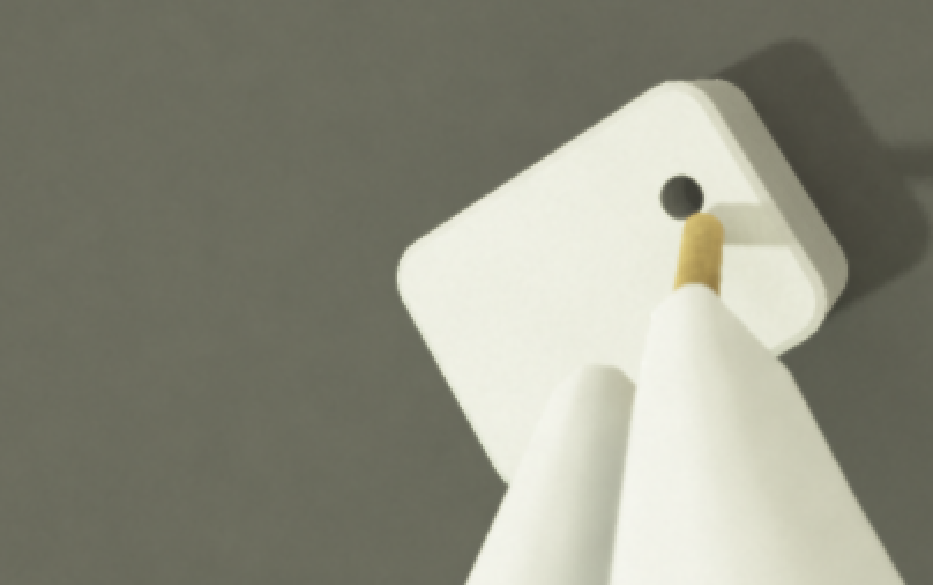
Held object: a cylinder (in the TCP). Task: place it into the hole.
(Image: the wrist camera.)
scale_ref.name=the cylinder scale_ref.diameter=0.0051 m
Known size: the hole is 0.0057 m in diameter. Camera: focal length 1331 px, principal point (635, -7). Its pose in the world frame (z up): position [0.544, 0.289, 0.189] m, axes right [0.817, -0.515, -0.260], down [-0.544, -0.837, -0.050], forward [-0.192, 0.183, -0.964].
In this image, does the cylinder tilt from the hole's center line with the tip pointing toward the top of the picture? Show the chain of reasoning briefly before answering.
Tip at (703, 230)
10 mm back along its center line: (700, 259)
If it were straight, that would be at (685, 241)
The difference has a component of 18.4 px toward the bottom of the picture
At about 8.79 px/mm, that's 18.4 / 8.79 = 2.1 mm
Its back end leans asin(2.1 / 10) = 12° that way, so its tip points toward the top of the picture
=> Yes
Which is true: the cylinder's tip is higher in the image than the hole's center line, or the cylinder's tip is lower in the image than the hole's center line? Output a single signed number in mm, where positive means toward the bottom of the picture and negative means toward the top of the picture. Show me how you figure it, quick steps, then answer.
Tip at (703, 230), hole at (682, 197)
Gap along the axis ≈ 2.5 mm
Pushed straight in, it lands at (707, 228)
Its miss has a component of 29.7 px toward the bottom of the picture
Scale that way ≈ 8.11 px/mm
Offset = 29.7 / 8.11 = 3.7 mm
=> 3.7
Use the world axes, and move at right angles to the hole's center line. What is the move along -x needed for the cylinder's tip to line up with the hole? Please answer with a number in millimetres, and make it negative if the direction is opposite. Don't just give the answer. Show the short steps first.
Move right ≈ -3.3 mm, along [0.85, -0.53, 0.00]
Move toward the bottom of the picture ≈ -3.7 mm, along [-0.53, -0.85, 0.00]
x: -3.3 × 0.85 + -3.7 × -0.53 = -0.8 mm
=> 0.8
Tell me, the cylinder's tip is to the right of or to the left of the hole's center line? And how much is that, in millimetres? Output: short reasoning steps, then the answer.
Tip at (703, 230), hole at (682, 197)
Gap along the axis ≈ 2.5 mm
Pushed straight in, it lands at (707, 228)
Its miss has a component of 25.6 px right
Scale that way ≈ 7.86 px/mm
Offset = 25.6 / 7.86 = 3.3 mm
=> 3.3 mm right
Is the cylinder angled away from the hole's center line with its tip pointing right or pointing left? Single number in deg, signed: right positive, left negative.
-10
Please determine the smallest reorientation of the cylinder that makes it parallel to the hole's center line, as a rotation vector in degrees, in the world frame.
[-16, -2, 0]
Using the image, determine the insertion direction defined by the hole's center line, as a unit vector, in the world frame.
[0.00, 0.00, -1.00]
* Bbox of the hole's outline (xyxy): [659, 174, 704, 220]
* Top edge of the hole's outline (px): (682, 174)
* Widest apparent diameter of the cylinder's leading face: 31 px
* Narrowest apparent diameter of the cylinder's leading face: 29 px
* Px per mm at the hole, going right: 7.8
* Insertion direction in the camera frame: [0.26, 0.05, 0.96]
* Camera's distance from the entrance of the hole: 16.8 cm
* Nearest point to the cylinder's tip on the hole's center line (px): (677, 199)
